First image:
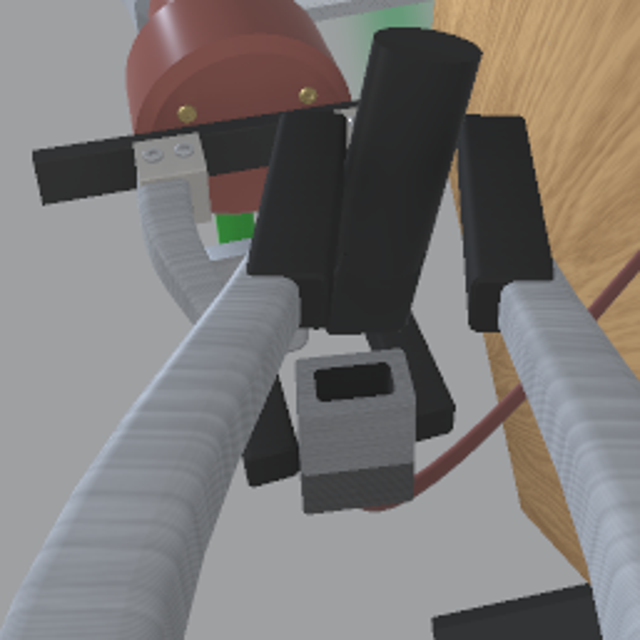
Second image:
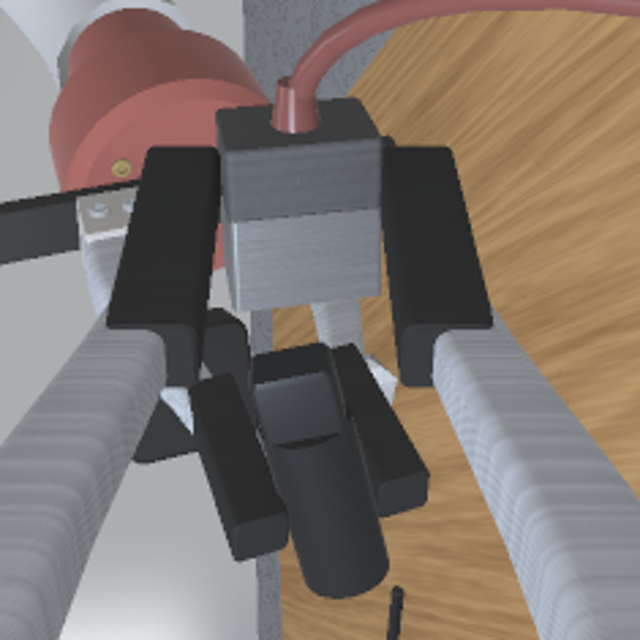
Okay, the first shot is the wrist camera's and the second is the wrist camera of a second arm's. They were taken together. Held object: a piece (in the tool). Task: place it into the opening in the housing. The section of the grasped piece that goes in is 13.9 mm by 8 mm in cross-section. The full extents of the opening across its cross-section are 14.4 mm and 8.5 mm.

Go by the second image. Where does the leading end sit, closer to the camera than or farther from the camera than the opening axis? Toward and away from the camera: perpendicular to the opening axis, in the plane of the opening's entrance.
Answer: Farther

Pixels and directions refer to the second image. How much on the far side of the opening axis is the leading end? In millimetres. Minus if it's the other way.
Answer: 11

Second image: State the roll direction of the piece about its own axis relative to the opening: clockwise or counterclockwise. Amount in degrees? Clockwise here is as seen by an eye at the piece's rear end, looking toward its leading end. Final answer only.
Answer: 7.6° counterclockwise

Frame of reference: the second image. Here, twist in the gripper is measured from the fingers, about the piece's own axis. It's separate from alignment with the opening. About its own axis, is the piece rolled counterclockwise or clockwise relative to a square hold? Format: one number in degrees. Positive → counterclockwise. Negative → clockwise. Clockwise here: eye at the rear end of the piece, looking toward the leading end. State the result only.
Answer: 17.8

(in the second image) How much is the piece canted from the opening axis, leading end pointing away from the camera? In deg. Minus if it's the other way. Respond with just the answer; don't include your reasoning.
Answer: -3.8

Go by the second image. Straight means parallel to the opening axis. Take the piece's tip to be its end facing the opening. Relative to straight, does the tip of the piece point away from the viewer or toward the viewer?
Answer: toward
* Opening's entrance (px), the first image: (354, 381)
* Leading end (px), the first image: (359, 318)
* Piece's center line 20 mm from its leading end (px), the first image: (385, 216)
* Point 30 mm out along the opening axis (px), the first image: (353, 246)
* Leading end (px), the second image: (289, 362)
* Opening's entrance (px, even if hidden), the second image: (299, 274)
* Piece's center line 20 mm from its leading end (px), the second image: (314, 452)
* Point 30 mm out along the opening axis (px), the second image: (304, 441)
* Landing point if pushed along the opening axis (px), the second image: (285, 234)
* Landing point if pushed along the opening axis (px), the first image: (359, 429)
